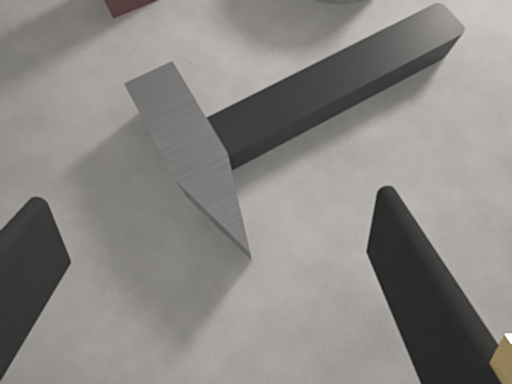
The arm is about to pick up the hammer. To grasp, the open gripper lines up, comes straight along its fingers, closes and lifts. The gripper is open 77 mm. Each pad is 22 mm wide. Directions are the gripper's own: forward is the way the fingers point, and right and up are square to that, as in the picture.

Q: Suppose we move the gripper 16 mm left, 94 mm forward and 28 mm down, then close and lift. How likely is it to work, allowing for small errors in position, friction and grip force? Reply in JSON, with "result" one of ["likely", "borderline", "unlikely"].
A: {"result": "borderline"}

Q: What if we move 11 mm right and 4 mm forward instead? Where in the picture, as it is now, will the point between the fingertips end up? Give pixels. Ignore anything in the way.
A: [259, 217]

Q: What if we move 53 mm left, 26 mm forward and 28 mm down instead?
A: [77, 251]

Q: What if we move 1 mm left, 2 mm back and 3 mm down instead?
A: [210, 243]

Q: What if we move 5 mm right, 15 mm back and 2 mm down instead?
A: [232, 276]
